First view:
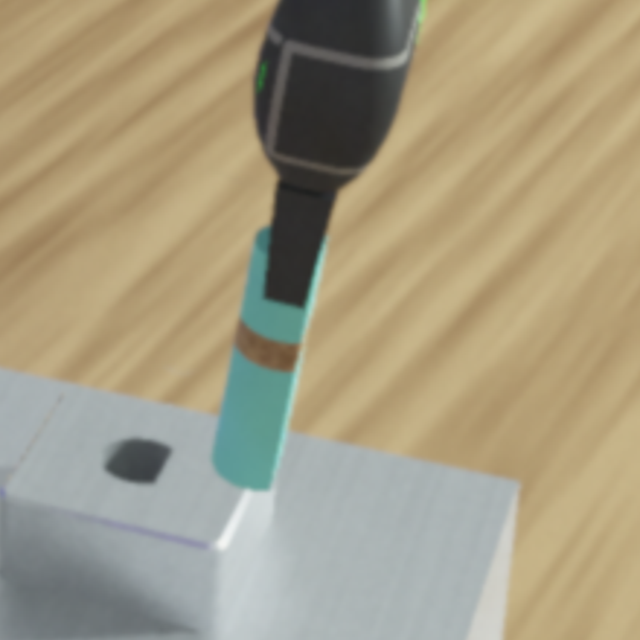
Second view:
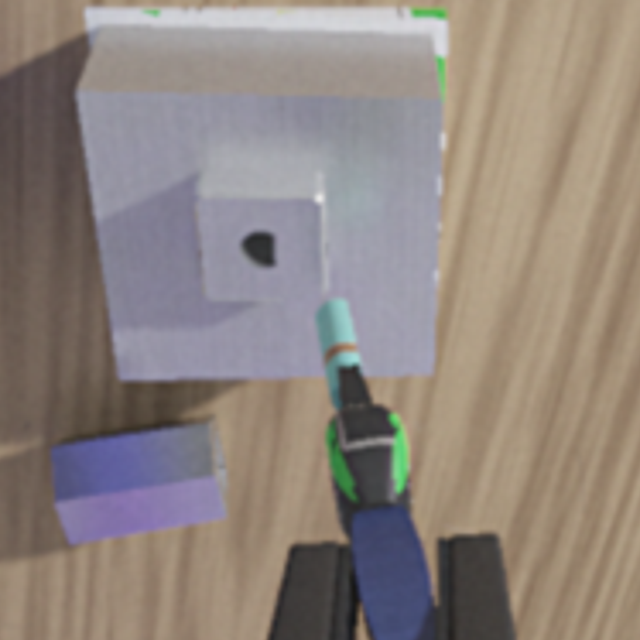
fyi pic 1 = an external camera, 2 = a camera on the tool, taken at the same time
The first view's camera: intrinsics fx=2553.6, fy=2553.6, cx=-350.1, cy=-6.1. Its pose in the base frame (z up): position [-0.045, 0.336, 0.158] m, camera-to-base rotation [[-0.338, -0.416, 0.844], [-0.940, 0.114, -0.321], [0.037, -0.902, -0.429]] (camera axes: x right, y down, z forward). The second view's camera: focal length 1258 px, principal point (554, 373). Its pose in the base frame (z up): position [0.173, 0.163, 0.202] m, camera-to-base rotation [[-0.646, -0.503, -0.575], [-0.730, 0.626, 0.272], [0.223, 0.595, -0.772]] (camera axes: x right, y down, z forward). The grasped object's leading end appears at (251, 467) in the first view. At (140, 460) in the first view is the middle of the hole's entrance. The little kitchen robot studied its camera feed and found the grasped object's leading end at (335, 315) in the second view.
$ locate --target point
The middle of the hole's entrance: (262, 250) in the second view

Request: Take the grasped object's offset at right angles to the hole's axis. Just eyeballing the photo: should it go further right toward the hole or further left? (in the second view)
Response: It should go further left.

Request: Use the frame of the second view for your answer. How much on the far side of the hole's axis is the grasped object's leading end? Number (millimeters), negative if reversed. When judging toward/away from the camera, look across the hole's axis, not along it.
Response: +7

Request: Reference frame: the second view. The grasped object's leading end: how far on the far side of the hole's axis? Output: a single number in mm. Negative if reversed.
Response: +7

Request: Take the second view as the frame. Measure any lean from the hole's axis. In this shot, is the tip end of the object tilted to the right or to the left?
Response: It's tilted to the left.

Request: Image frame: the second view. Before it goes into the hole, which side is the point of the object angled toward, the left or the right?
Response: It's angled toward the left.
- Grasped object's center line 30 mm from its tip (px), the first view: (322, 128)
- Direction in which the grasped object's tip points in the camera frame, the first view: [-0.06, 0.89, 0.45]
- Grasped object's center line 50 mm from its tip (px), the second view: (385, 549)
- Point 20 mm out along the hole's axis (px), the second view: (255, 326)
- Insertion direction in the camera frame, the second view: [-0.14, -0.60, 0.79]
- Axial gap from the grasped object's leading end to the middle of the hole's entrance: 7 mm
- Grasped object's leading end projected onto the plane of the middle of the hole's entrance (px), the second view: (335, 291)
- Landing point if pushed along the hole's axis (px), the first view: (247, 541)
